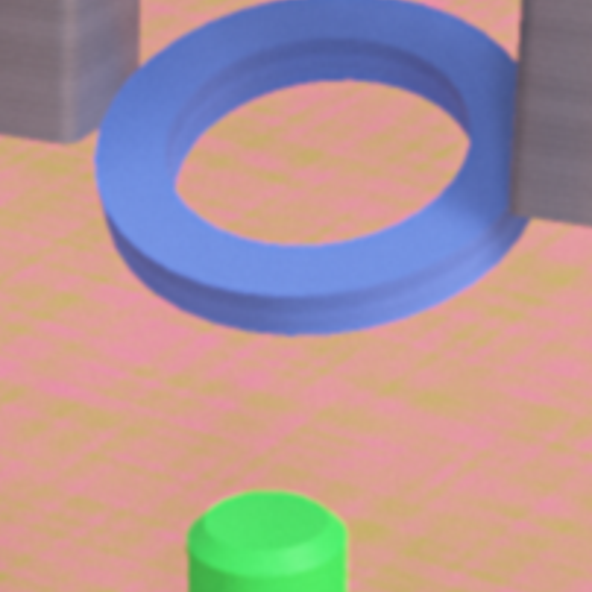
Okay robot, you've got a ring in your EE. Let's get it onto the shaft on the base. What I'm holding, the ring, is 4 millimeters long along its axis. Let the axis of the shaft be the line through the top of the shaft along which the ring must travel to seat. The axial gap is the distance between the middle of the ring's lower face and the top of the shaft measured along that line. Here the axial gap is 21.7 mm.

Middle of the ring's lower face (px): [326, 182]
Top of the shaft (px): [266, 520]
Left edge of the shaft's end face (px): [204, 521]
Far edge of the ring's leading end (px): [314, 38]
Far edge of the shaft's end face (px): [266, 490]
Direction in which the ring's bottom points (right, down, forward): [-0.02, 0.66, 0.75]
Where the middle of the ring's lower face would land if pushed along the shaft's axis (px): [329, 439]
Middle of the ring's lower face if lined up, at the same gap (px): [260, 255]

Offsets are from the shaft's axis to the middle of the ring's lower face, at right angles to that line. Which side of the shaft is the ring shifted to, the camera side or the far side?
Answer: The far side, 12.2 mm.

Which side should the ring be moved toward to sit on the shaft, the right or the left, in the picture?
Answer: left

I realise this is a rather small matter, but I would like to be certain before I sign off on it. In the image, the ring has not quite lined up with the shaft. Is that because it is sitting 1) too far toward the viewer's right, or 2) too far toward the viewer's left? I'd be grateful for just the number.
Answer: 1

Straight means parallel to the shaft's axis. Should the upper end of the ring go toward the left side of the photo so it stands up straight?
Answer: No

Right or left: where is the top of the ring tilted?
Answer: left

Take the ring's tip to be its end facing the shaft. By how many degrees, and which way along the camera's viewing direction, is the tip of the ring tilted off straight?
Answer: 18° away from the camera

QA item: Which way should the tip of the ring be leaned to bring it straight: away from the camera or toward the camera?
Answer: The tip should be leaned 18° toward the camera.
